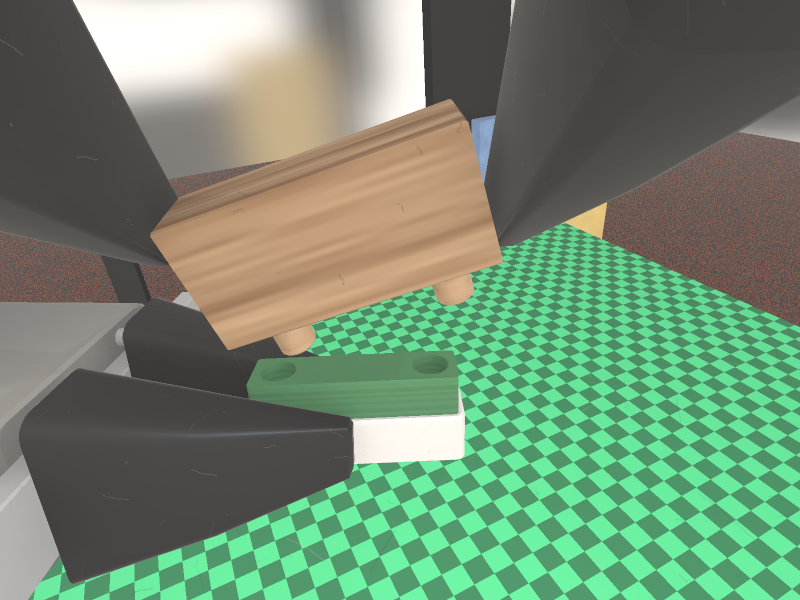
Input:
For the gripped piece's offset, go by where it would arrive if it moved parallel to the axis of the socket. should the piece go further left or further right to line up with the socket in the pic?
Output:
further left
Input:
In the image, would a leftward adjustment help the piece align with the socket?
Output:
Yes
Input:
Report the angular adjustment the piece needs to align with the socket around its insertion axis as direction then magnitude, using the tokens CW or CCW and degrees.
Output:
CW 2
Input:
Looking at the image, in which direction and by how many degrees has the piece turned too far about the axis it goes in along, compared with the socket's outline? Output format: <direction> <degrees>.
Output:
counterclockwise 2
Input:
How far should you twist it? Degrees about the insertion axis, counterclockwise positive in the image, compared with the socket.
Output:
-2
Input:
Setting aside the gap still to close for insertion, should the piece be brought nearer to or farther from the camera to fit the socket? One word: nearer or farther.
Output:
farther
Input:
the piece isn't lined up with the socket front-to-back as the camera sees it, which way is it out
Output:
forward, toward the camera
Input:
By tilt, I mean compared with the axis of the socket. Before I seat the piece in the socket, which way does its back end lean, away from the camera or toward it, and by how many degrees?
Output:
Toward the camera, by 9 degrees.
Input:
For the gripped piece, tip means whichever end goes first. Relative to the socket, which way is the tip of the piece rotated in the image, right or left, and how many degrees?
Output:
Right, 17 degrees
